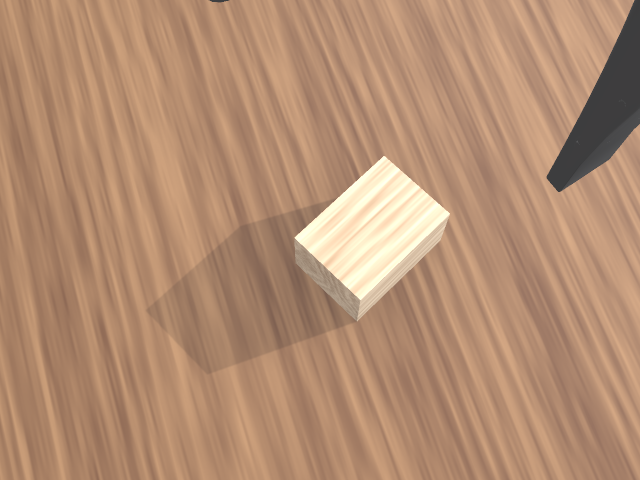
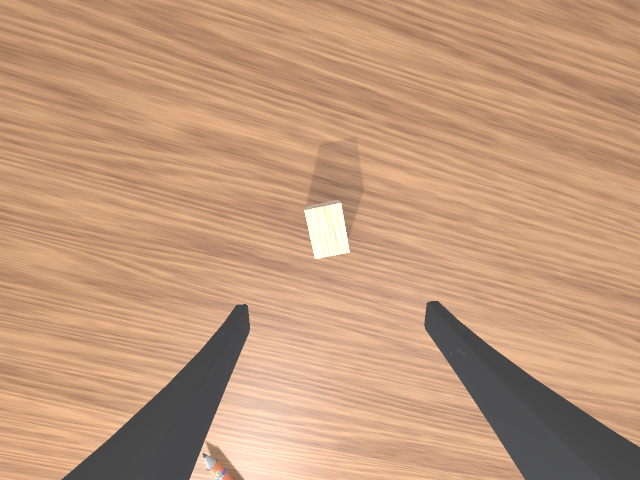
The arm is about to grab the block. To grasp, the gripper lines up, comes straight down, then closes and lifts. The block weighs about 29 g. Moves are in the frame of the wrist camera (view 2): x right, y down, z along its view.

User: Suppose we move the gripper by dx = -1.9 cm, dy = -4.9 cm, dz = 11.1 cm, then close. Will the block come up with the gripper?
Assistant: Yes
